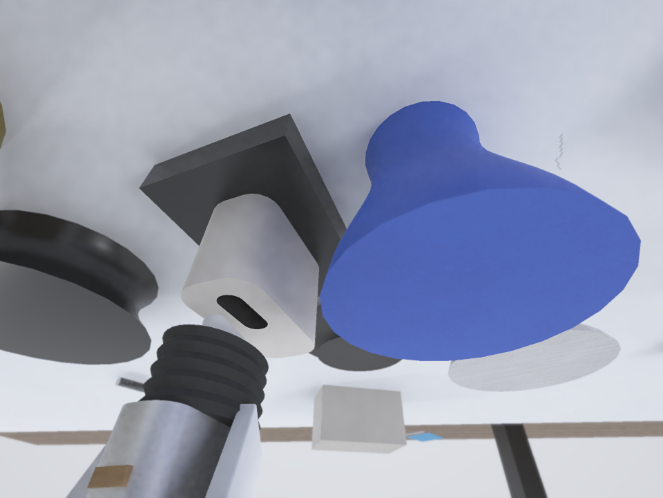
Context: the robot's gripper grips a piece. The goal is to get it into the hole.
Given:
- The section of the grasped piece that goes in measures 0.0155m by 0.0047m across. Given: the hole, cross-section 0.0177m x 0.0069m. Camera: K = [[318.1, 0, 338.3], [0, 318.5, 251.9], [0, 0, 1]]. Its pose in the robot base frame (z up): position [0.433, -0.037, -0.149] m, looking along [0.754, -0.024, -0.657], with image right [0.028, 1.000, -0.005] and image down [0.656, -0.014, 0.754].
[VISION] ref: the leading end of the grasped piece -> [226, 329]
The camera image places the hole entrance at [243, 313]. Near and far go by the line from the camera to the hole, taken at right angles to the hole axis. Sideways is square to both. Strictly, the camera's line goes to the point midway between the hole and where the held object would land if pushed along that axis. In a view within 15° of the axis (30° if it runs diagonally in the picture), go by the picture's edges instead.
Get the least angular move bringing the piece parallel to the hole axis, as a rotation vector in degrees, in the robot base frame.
[1, 1, 0]

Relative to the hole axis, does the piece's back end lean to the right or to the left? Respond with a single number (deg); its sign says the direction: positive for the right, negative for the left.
1

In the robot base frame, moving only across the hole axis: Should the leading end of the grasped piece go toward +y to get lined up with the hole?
yes

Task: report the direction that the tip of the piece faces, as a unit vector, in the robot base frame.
[0.02, -0.02, -1.00]

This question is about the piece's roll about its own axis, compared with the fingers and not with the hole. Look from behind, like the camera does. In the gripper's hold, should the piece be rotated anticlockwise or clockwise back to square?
It should be rotated clockwise by 14 degrees.

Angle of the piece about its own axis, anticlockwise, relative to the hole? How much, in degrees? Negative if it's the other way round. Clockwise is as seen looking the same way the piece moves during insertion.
-7

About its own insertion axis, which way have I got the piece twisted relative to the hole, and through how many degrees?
Clockwise, through 7 degrees.

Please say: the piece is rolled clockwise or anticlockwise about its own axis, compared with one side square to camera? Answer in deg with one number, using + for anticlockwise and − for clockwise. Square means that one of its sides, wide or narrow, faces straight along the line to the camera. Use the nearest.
35

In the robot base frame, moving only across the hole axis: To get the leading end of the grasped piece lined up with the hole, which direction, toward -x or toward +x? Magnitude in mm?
+x, 1.1 mm

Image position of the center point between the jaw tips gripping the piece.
[202, 432]

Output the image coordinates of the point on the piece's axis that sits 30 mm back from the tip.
[189, 480]

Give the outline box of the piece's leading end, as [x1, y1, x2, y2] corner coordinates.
[205, 313, 245, 343]

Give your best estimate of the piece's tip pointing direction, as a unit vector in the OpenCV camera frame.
[-0.01, -0.74, 0.67]

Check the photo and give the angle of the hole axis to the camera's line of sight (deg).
61°

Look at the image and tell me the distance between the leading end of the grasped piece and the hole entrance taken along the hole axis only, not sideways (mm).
5.0 mm

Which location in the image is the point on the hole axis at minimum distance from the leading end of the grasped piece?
[239, 331]

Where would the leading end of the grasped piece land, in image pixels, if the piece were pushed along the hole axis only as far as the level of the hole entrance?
[231, 311]

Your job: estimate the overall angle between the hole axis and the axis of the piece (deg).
2°
